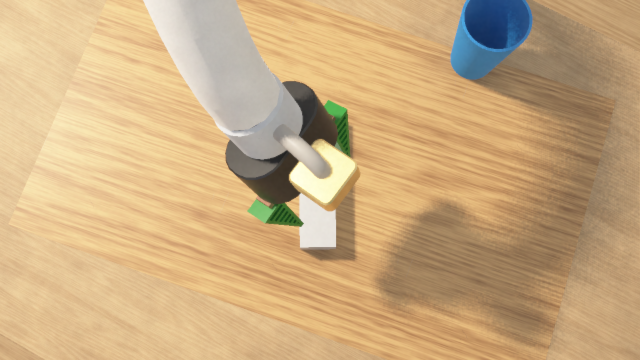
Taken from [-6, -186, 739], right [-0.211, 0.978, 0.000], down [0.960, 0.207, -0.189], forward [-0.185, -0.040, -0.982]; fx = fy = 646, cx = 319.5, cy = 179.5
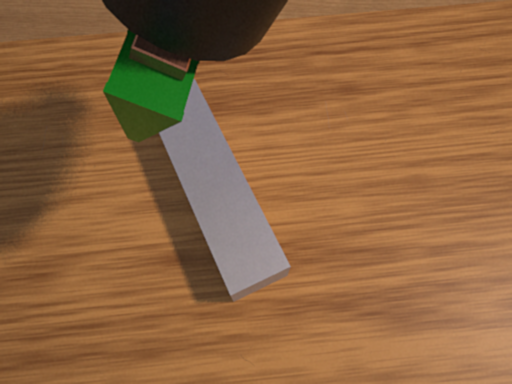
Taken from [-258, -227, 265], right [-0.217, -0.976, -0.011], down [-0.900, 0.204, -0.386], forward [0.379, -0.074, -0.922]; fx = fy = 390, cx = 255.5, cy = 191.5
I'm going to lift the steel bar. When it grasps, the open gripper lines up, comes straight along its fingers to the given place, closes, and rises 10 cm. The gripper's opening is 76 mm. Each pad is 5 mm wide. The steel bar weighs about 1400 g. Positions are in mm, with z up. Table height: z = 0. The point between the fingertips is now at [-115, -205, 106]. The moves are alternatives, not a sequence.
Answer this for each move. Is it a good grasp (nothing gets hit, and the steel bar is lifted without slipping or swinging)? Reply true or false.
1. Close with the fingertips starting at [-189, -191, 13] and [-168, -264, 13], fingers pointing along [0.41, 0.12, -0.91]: false
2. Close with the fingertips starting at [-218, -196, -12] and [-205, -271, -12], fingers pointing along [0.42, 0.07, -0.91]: false
